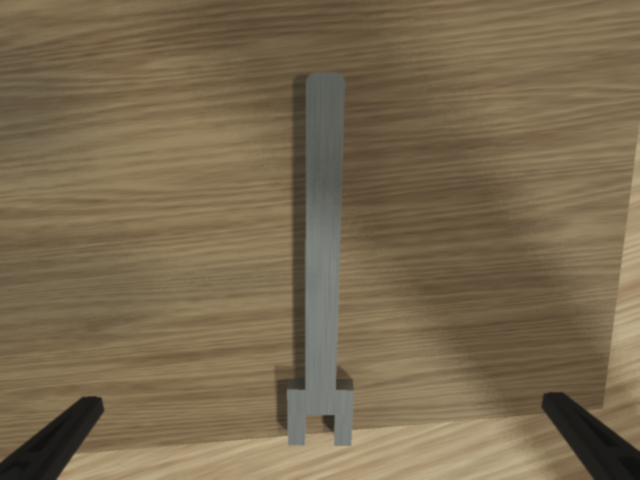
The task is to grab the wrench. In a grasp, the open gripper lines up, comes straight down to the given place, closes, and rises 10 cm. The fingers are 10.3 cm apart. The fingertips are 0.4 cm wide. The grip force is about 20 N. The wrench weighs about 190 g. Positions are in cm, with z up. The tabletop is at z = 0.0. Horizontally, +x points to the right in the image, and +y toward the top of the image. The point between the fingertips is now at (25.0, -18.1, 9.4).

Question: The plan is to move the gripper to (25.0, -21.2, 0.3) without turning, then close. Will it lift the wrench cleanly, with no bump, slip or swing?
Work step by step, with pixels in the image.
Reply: Open fingertips: (210, 323) and (432, 321)
Their height above the table: 0.3 cm
Way in: clear.
The fingers overlap it by 0.6 cm from their tips.
Width at the pads: 1.4 cm
Once gripped, the pads press on it head-on.
Weight: about 190 g
Center of mass: (321, 299), 1.2 cm horizontally from the middle of where it's gripped
The pads can hold that.
Answer: Yes
